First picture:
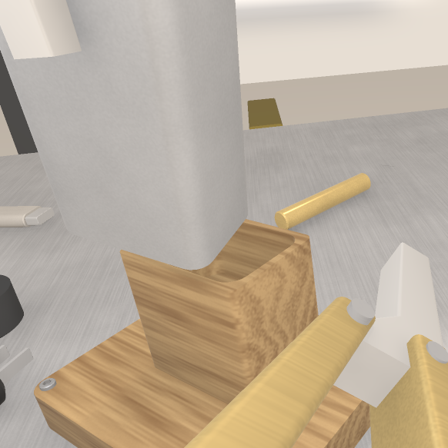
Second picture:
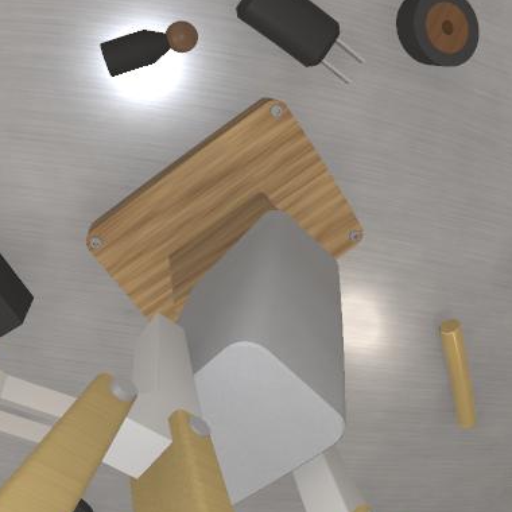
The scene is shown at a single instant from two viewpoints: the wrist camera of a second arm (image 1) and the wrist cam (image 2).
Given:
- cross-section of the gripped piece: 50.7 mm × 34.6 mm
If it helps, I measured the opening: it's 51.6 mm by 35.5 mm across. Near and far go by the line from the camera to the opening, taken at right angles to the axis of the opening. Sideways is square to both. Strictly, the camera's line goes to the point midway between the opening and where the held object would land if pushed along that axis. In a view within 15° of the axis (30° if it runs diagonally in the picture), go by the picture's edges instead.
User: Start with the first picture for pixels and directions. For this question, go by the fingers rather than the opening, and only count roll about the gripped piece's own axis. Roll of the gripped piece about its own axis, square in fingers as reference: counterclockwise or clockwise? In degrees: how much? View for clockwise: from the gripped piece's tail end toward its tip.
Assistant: 2 deg clockwise
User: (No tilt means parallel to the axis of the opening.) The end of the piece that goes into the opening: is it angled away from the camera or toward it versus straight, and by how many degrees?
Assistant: Away from the camera, 17°
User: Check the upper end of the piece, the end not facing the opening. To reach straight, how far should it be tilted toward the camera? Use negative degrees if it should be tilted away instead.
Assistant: -17°
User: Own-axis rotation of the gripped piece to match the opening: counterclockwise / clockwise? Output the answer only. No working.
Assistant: Clockwise
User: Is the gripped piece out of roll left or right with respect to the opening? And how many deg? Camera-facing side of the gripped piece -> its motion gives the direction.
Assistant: 15 deg right
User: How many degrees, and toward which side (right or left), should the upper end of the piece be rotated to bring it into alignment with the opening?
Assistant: 3° to the left
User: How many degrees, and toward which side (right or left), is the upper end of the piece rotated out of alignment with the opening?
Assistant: 3° to the right
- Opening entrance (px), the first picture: [215, 243]
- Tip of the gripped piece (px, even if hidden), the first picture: [161, 219]
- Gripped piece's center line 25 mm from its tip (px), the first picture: [148, 157]
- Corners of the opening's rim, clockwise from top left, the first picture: [127, 249], [203, 211], [302, 237], [231, 286]
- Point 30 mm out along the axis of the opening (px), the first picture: [198, 165]
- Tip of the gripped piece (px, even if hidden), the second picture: [262, 282]
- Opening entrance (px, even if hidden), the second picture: [257, 303]
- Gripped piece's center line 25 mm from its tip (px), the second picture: [255, 315]
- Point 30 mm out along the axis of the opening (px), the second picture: [273, 340]
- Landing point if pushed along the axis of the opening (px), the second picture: [255, 267]
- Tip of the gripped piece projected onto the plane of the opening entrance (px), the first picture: [170, 256]
